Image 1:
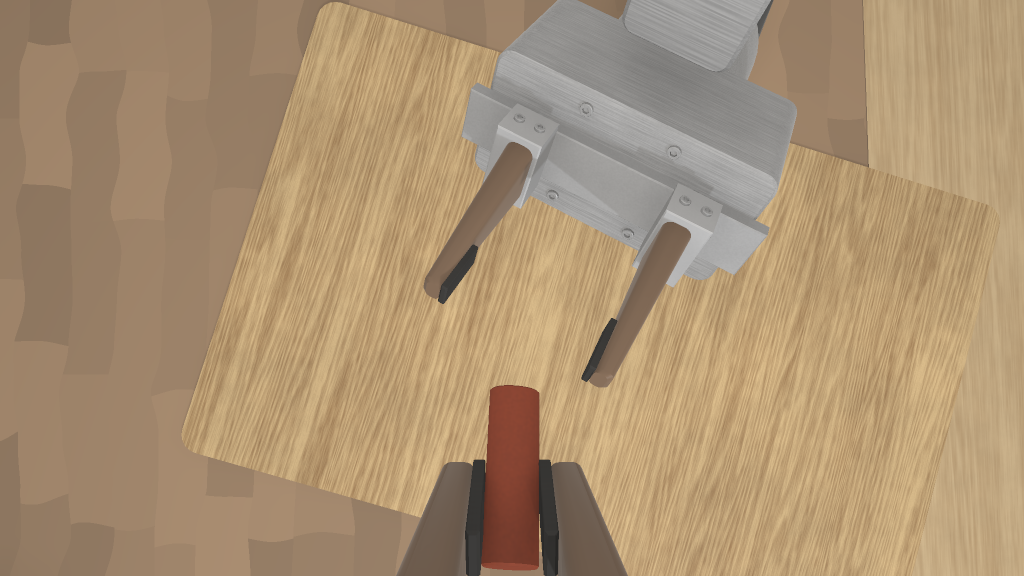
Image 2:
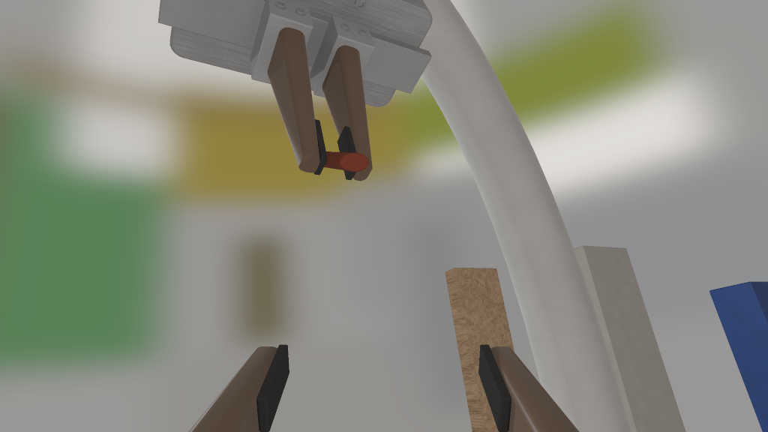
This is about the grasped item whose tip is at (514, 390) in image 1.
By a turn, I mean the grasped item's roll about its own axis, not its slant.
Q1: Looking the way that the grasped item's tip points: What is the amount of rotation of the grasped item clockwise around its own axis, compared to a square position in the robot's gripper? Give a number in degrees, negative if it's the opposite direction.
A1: 9
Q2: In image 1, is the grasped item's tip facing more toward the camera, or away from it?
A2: away
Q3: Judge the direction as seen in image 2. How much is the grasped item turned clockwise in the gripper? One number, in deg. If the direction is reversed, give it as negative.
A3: -9
